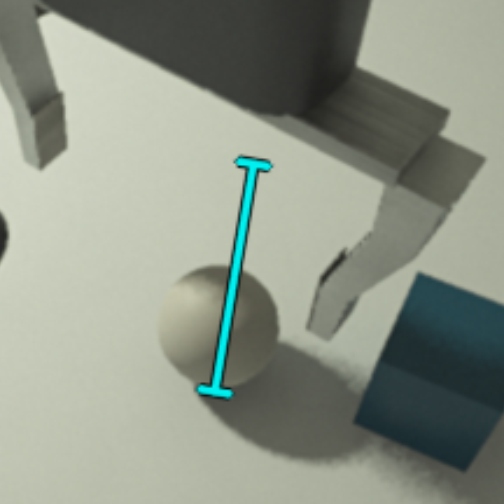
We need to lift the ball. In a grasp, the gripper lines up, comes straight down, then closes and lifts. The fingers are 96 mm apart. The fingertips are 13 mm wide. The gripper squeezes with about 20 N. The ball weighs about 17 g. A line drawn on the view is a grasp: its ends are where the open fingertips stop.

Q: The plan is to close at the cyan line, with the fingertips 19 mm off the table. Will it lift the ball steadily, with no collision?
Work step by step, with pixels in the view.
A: Open fingertips: (214, 391) and (253, 163)
Way in: clear.
The fingers overlap it by 19 mm from their tips.
Width at the pads: 37 mm
Once gripped, the pads press on it head-on.
Weight: about 17 g
Center of mass: (218, 326), 2 mm horizontally from the middle of where it's gripped
The pads can hold that.
Answer: Yes
